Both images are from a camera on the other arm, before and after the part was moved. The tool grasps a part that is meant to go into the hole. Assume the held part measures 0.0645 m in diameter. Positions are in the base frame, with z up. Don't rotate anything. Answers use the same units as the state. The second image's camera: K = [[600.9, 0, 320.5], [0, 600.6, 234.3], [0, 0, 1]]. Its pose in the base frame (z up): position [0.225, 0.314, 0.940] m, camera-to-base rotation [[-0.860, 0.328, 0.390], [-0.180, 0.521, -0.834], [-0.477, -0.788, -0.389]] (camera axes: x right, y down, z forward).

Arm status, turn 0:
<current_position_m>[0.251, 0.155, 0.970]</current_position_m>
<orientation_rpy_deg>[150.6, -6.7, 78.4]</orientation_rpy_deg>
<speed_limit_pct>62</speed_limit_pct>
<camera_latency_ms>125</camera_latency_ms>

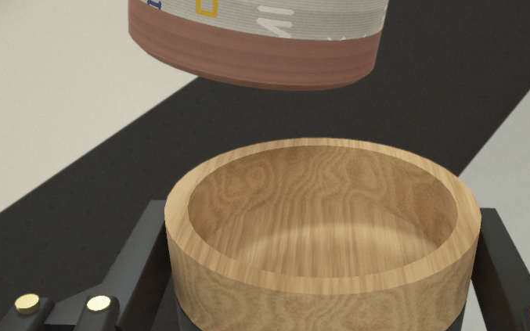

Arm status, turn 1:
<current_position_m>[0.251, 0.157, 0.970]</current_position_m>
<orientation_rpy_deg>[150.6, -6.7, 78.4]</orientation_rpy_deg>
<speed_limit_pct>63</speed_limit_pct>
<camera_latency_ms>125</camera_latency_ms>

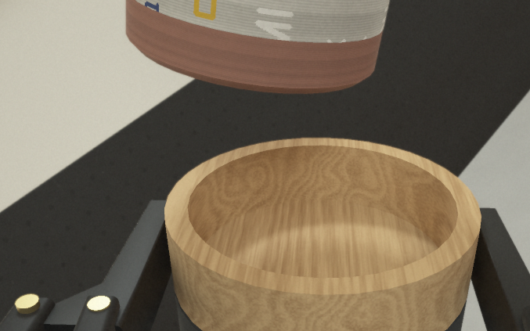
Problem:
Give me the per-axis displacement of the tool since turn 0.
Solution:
[0.000, 0.002, 0.000]

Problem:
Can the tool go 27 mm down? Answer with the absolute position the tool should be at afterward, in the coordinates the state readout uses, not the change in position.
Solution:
[0.251, 0.157, 0.943]

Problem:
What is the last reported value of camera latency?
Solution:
125 ms
